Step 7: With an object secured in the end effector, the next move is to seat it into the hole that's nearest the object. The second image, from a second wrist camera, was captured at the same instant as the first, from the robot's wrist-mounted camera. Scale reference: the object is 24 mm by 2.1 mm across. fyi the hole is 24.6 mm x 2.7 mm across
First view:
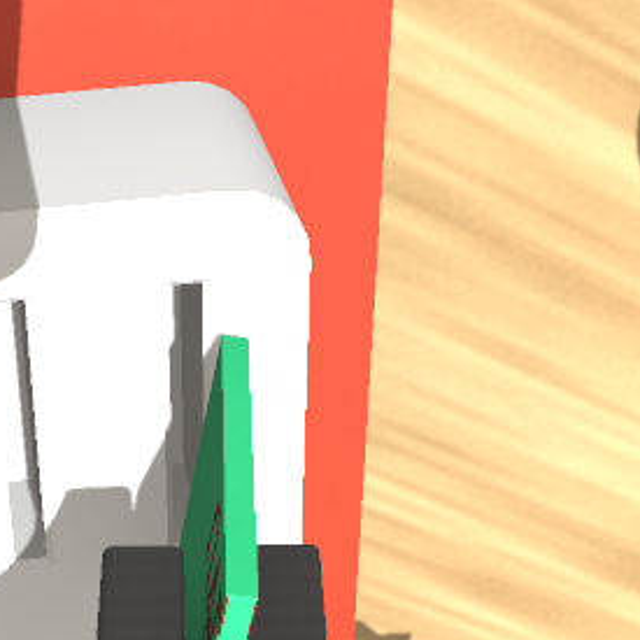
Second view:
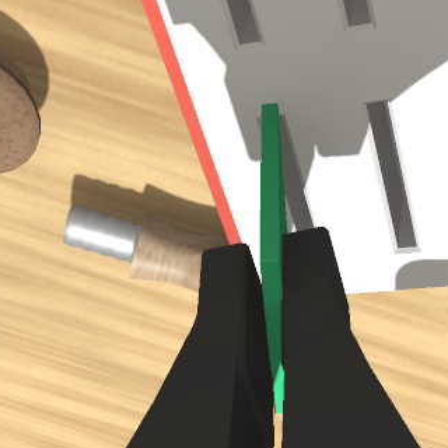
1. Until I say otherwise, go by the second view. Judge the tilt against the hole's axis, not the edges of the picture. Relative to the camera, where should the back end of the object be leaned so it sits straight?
Away from the camera

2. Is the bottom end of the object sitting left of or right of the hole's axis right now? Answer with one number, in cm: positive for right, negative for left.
-0.27

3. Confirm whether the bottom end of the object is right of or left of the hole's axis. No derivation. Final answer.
Left

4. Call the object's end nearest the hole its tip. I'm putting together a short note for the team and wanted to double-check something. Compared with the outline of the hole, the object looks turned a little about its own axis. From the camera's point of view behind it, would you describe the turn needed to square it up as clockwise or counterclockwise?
Counterclockwise

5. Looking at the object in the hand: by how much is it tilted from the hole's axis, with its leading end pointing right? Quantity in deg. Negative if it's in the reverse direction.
-8

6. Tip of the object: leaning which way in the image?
Left

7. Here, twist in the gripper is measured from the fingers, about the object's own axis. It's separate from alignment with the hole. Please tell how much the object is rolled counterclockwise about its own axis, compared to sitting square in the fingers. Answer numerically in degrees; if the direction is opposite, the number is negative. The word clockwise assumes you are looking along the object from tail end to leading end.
-10

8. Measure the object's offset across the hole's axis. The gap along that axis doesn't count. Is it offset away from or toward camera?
Toward

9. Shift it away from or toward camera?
Away

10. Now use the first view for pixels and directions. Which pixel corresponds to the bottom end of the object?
[209, 460]

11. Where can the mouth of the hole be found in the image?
[188, 424]

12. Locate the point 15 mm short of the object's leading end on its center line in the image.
[209, 575]

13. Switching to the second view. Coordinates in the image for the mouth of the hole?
[293, 192]

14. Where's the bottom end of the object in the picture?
[275, 179]

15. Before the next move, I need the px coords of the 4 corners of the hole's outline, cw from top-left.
[261, 120], [281, 118], [321, 257], [303, 259]

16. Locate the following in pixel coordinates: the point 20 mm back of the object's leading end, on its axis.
[276, 274]

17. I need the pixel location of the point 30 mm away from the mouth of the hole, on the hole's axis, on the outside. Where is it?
[258, 352]

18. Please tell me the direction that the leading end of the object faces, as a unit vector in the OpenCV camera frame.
[0.05, -0.66, 0.75]

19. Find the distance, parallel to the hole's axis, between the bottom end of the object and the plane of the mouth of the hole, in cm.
0.09 cm

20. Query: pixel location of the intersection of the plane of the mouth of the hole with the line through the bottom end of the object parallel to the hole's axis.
[276, 175]

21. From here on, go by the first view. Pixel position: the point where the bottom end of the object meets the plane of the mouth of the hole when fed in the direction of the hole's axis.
[207, 454]
